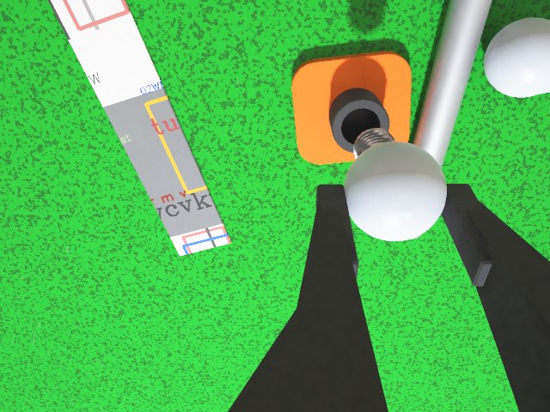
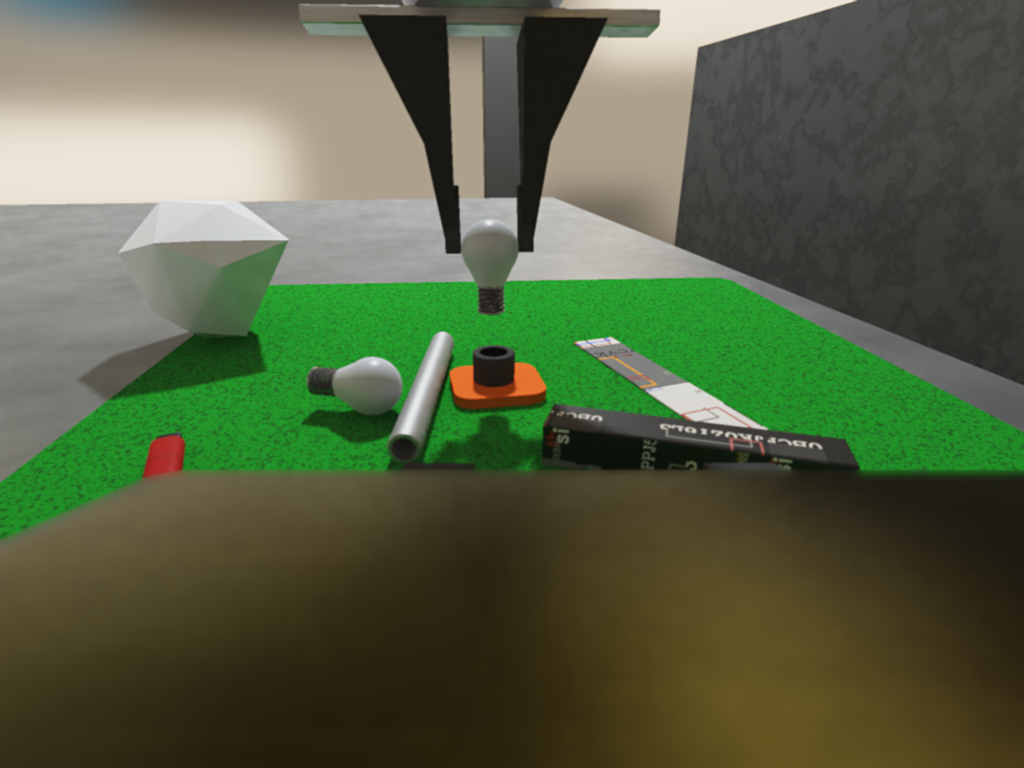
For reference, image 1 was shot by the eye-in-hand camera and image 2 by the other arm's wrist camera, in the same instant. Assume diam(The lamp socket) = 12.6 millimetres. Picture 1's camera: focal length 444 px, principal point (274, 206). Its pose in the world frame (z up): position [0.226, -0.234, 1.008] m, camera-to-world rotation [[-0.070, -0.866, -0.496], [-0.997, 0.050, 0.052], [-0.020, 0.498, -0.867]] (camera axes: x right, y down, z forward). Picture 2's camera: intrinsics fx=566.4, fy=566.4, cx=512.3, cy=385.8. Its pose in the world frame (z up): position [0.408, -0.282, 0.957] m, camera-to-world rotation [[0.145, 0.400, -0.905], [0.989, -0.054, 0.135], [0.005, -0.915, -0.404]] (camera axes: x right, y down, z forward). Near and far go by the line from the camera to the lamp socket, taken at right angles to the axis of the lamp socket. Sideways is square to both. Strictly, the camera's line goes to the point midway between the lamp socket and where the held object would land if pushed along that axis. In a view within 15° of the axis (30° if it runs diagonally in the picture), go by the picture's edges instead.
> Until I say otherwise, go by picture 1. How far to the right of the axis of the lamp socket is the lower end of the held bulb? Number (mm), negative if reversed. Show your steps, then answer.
Leading end at (373, 146), lamp socket at (360, 127)
Gap along the axis ≈ 18.5 mm
Pushed straight in, it lands at (363, 124)
Its miss has a component of 3.9 px to the right
Scale that way ≈ 3.18 px/mm
Offset = 3.9 / 3.18 = 1.2 mm
So: 1.2

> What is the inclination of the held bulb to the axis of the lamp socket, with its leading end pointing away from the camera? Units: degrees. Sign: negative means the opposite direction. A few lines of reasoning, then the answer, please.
If it were straight, the held bulb would be seen about 25° from end-on
It's seen about 26° from end-on
Its rear end leans 26 - 25 = 1° further from the camera, so its leading end points nearer to the camera
So: -1

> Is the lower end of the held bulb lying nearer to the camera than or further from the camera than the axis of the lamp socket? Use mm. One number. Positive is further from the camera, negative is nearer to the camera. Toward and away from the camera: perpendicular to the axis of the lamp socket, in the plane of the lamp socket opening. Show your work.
Picture 1: leading end at (373, 146), lamp socket at (360, 127)
Picture 2: leading end at (491, 312), lamp socket at (493, 351)
Let g be the gap along the axis, d the offset away from picture 1's camera, and s the offset to the right in picture 1
s ≈ 1.2 mm
In picture 1 it looks 6.5 mm out along the axis: 0.37 g + 0.93 d - 0.01 s = 6.5
In picture 2 it looks 17.0 mm out along the axis: 0.94 g + 0.3 d - 0.17 s = 17.0
Solving: g = 18.4 mm, d = -0.3 mm
So: -0.3
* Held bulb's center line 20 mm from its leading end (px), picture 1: (388, 179)
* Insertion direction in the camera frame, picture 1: [0.02, -0.50, 0.87]
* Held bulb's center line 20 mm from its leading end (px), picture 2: (490, 264)
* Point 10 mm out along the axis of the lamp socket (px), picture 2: (493, 330)
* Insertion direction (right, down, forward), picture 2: [-0.01, 0.91, 0.40]
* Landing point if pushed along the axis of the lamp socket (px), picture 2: (491, 352)
